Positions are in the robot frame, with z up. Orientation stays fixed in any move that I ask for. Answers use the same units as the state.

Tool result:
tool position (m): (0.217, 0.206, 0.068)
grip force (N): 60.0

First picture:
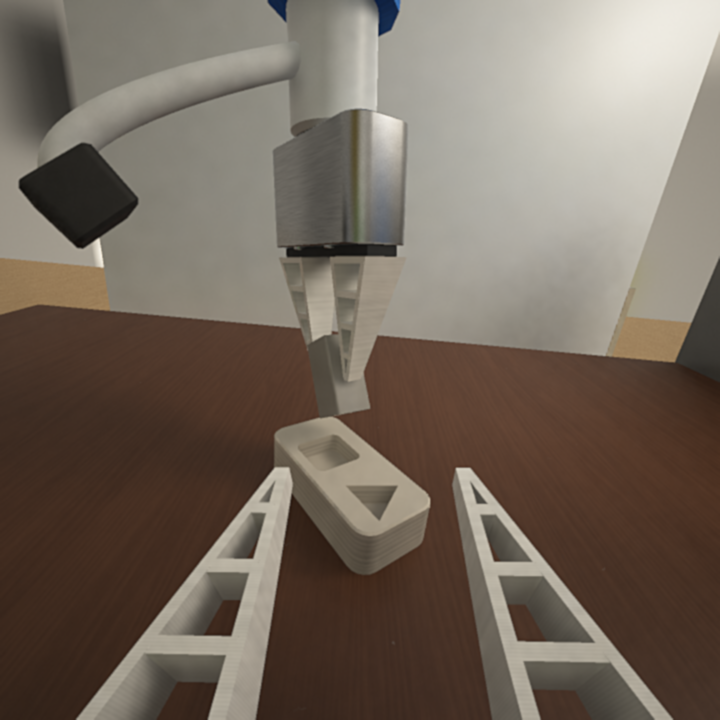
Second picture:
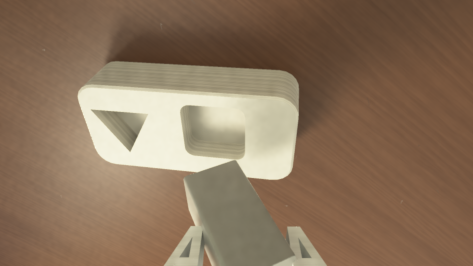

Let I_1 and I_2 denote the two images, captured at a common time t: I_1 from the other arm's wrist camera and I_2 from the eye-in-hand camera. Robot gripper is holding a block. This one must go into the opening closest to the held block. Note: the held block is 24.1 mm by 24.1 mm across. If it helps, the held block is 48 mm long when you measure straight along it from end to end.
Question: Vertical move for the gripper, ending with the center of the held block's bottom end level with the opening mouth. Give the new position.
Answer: (0.217, 0.206, 0.047)
